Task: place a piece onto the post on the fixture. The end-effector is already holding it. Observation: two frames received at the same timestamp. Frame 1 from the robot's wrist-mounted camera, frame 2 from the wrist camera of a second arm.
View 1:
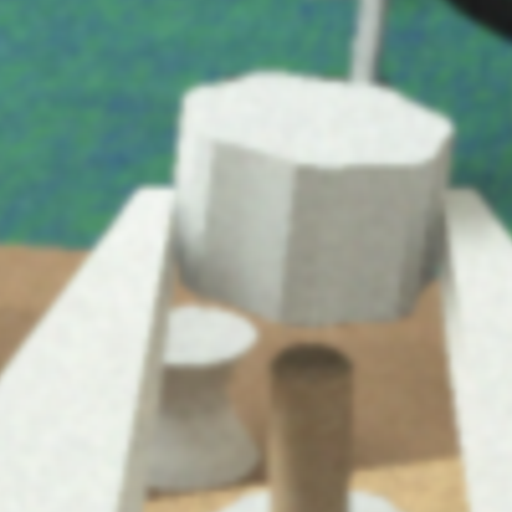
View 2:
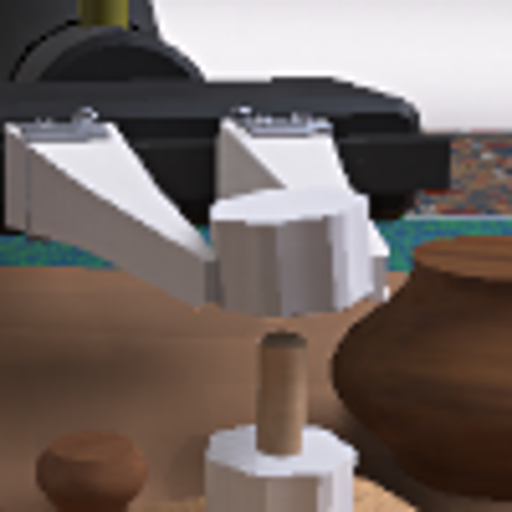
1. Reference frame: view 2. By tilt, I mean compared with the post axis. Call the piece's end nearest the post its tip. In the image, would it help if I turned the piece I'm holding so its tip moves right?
No

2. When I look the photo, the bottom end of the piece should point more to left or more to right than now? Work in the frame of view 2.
left
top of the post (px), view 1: [310, 355]
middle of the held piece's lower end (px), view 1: [300, 272]
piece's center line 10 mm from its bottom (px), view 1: [313, 163]
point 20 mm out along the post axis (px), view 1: [310, 132]
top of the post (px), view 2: [282, 336]
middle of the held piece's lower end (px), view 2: [293, 296]
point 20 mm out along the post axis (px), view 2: [287, 206]
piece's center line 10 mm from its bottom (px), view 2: [288, 231]
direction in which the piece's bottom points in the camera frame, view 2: [0.11, 0.95, 0.30]
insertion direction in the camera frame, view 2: [0.00, 0.95, 0.30]
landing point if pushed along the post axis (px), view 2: [291, 340]
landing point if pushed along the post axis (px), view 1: [300, 346]

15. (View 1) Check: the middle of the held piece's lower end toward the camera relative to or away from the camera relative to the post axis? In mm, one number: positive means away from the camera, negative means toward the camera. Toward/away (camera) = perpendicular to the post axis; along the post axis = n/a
2.0

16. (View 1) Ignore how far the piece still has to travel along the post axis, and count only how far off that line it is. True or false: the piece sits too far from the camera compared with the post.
True

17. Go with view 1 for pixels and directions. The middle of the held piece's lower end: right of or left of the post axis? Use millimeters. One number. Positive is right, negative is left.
-0.8
